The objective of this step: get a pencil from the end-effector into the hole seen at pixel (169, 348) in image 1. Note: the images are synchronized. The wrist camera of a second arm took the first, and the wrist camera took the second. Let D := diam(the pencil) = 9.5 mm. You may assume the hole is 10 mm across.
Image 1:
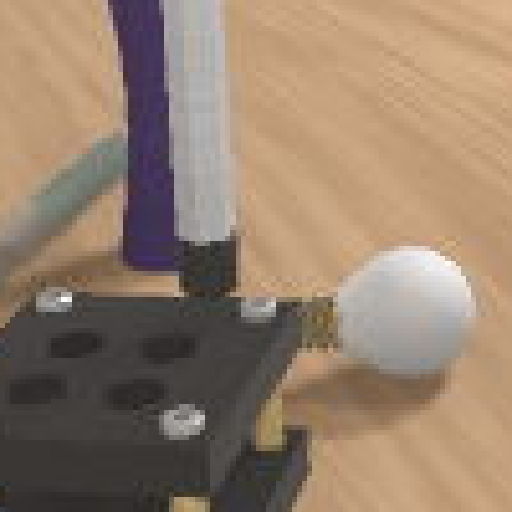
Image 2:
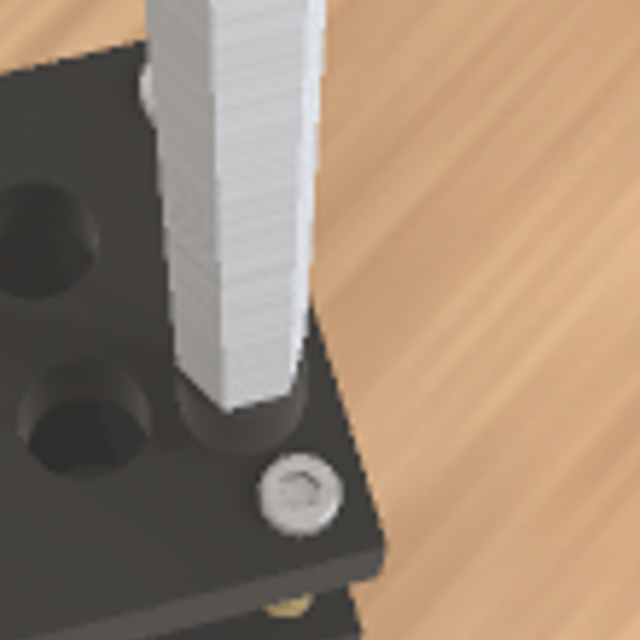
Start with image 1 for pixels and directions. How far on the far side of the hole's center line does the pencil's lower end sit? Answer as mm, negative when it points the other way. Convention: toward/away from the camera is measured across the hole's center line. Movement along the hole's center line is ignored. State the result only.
10
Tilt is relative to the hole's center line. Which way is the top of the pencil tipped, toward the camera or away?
toward
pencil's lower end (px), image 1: (210, 290)
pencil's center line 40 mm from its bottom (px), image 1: (195, 57)
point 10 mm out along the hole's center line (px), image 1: (164, 289)
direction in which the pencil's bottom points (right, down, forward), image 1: [0.02, 0.96, 0.27]
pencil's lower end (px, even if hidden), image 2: (241, 399)
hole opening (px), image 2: (84, 419)
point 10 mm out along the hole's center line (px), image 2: (79, 367)
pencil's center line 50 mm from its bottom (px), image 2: (238, 84)
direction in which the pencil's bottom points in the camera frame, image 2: [0.00, 0.22, 0.98]
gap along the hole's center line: 5 mm
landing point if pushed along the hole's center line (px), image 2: (240, 423)
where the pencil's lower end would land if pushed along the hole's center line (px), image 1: (212, 318)
